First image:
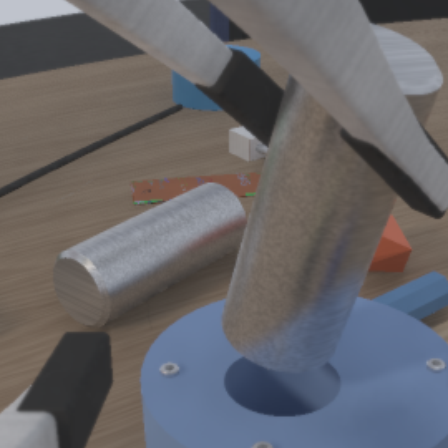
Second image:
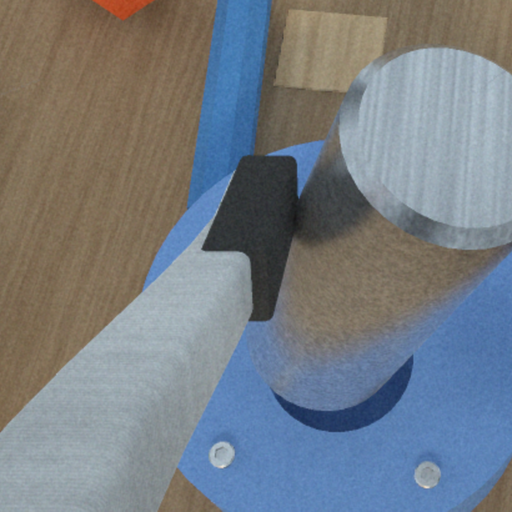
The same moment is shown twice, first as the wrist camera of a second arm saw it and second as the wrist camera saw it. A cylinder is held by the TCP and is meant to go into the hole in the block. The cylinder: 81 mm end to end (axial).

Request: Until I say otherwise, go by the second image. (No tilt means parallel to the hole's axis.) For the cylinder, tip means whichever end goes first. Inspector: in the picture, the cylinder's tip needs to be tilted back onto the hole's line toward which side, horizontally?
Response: Right
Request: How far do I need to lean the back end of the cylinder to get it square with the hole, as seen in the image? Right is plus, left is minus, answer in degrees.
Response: -16°
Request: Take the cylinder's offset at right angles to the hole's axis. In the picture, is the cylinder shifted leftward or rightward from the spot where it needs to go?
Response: It's shifted leftward.
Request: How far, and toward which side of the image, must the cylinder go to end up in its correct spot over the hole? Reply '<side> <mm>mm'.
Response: right 2mm
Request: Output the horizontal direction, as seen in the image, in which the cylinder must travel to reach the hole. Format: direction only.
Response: right
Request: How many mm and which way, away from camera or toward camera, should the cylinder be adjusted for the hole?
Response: 1 mm toward the camera.
